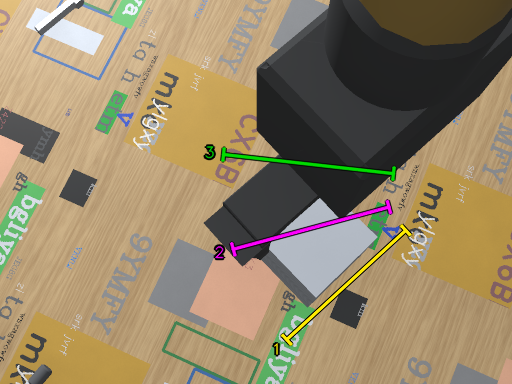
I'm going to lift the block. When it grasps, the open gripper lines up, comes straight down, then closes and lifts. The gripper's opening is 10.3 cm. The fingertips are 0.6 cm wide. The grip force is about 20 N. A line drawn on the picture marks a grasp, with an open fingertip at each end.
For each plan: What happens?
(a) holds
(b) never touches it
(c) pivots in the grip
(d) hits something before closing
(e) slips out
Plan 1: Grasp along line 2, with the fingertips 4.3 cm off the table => a
